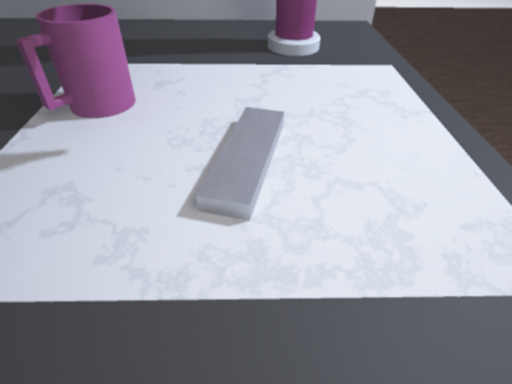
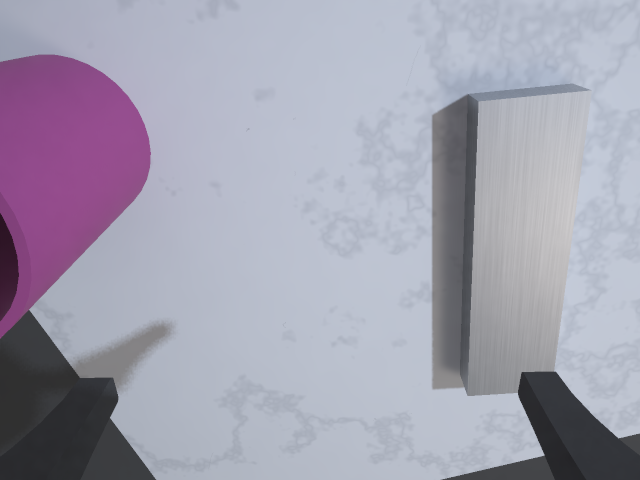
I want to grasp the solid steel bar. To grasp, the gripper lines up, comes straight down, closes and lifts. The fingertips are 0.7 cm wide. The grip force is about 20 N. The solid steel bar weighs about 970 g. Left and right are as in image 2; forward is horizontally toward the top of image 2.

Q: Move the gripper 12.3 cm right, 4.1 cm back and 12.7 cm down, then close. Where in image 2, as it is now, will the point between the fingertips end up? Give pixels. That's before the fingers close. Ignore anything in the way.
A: (576, 269)

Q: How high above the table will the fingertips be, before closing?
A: 1.3 cm

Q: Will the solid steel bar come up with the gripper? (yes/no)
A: no

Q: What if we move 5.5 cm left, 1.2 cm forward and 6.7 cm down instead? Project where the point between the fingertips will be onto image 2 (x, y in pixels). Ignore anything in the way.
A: (155, 214)

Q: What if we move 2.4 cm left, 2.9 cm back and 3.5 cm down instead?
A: (240, 379)

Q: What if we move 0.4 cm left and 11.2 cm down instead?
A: (311, 200)

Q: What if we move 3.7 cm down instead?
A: (318, 295)

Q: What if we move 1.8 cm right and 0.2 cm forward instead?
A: (397, 378)

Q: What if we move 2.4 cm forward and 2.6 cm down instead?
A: (317, 235)

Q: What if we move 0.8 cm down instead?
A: (316, 361)
